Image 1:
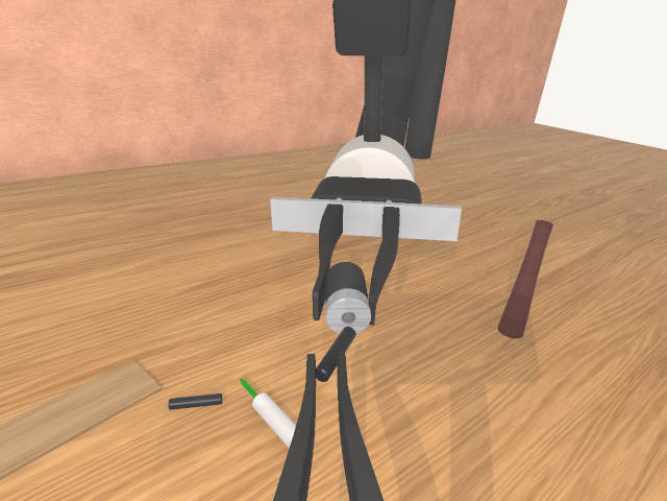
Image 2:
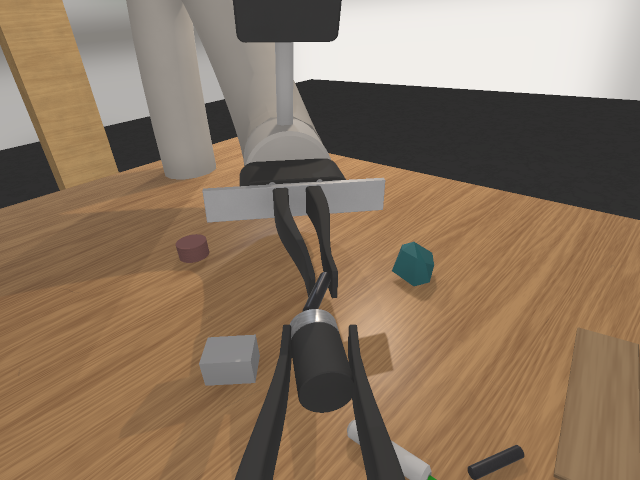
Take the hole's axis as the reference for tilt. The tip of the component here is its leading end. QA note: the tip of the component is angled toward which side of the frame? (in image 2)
Left
